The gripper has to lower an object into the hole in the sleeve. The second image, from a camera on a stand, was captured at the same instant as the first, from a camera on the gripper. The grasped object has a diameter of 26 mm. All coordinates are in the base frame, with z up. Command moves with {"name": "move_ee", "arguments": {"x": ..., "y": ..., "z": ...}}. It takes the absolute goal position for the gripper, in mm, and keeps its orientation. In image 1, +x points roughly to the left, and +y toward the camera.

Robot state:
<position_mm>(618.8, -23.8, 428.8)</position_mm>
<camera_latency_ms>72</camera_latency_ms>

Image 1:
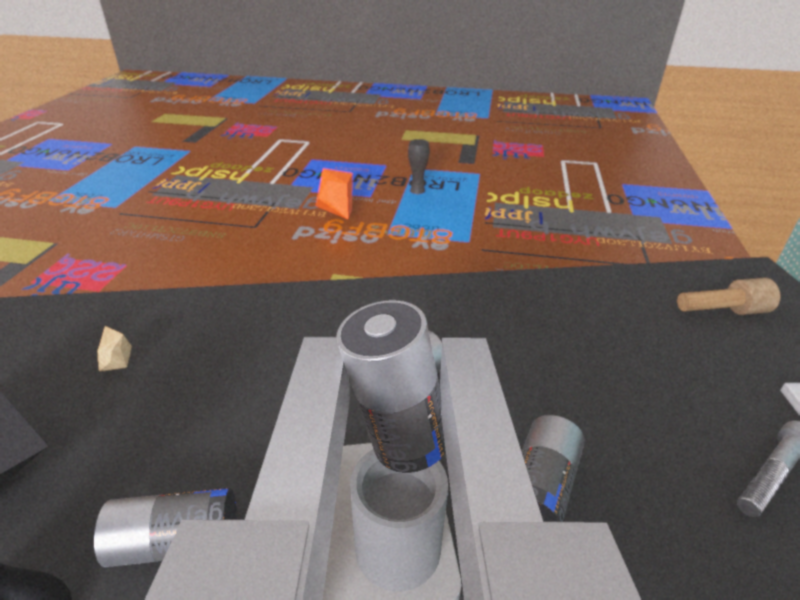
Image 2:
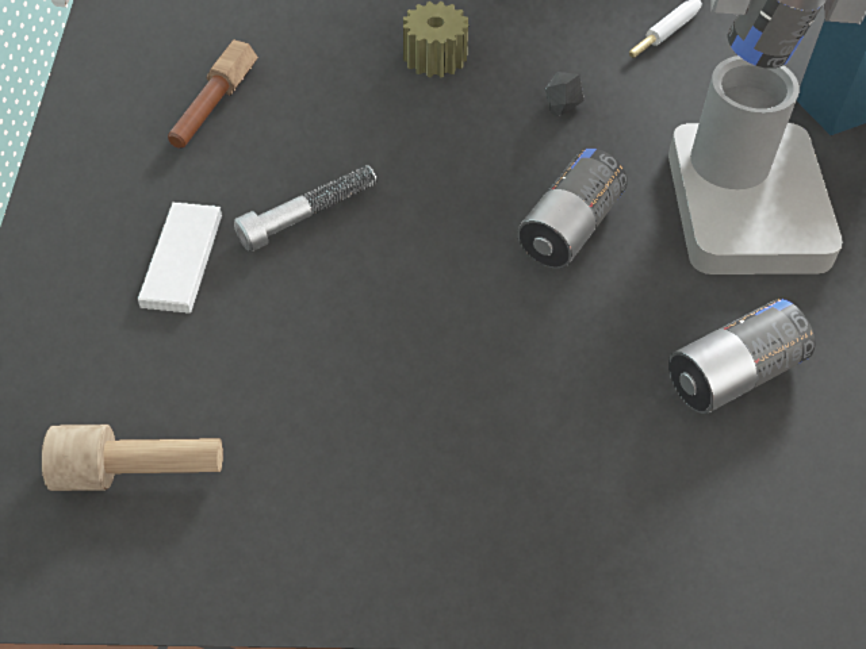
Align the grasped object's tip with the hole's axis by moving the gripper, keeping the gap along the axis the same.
{"name": "move_ee", "arguments": {"x": 623.0, "y": -22.2, "z": 428.8}}
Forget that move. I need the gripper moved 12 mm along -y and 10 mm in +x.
{"name": "move_ee", "arguments": {"x": 628.8, "y": -35.8, "z": 428.8}}
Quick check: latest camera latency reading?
72 ms
